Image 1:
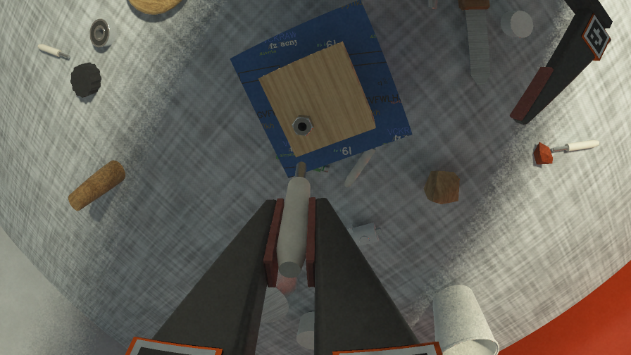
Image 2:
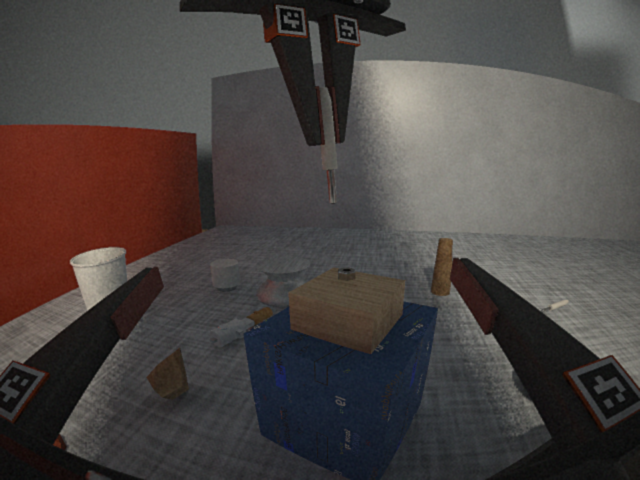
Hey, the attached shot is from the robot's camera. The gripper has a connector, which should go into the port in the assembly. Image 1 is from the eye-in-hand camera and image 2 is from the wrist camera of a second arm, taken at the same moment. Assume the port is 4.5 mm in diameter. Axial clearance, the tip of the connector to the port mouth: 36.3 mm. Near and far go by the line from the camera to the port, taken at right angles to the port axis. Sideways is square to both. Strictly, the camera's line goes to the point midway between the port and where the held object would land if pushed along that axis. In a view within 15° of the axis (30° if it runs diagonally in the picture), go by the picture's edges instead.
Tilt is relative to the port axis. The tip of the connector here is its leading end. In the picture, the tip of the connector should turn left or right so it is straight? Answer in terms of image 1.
right
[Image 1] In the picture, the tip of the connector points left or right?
left
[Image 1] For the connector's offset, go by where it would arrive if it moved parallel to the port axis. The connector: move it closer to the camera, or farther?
Closer
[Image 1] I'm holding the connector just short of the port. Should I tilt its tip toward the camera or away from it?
Toward the camera.
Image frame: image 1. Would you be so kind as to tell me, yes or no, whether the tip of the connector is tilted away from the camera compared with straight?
Yes
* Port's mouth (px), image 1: (302, 126)
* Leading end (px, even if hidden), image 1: (301, 165)
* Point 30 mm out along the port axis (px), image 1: (290, 148)
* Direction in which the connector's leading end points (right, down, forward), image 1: [0.00, -0.41, 0.91]
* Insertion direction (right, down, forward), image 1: [0.12, -0.42, 0.90]
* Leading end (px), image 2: (333, 203)
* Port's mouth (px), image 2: (346, 270)
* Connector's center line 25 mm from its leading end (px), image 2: (328, 155)
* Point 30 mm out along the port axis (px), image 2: (347, 215)
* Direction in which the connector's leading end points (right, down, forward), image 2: [0.10, 0.95, 0.31]
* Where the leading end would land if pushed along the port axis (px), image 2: (333, 269)
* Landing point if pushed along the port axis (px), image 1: (313, 136)
